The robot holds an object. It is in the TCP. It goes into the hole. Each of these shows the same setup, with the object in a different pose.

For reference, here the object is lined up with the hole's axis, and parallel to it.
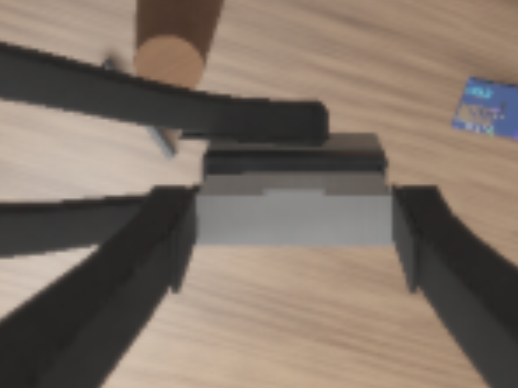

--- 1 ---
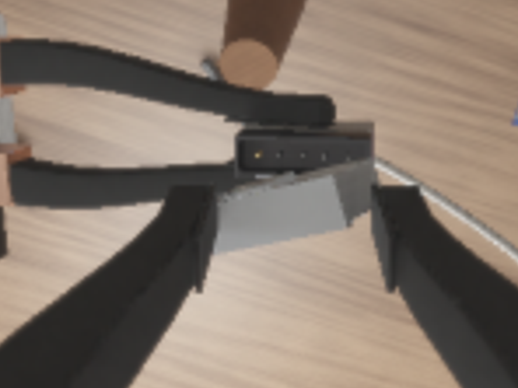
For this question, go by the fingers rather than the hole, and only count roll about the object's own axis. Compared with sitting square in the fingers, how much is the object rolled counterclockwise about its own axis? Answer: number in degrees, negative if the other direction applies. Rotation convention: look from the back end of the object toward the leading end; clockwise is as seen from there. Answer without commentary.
19
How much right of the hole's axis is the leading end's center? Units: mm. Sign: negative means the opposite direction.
9
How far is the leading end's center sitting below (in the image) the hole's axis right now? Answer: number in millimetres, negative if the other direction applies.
-9
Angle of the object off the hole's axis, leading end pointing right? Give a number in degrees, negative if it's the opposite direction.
22
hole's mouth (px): (301, 157)
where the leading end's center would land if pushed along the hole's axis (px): (337, 123)
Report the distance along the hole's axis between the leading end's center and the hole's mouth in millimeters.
Hard to tell when looking along the axis: roughly 68 to 93 mm. A side view would help.
